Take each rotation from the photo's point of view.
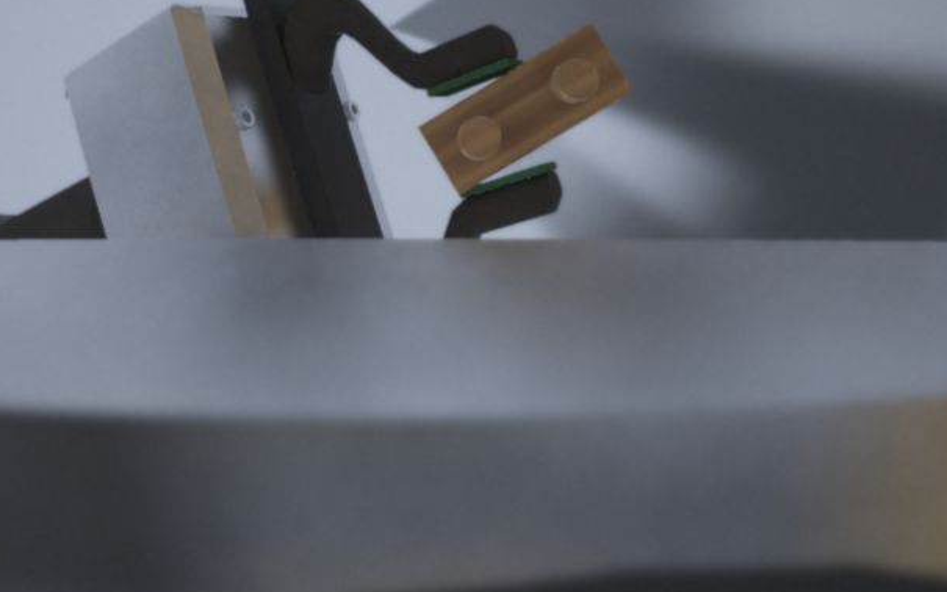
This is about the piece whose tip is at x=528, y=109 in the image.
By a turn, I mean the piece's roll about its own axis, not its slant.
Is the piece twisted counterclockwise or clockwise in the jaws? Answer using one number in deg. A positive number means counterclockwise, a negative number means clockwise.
13.3

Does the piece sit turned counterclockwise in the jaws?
yes
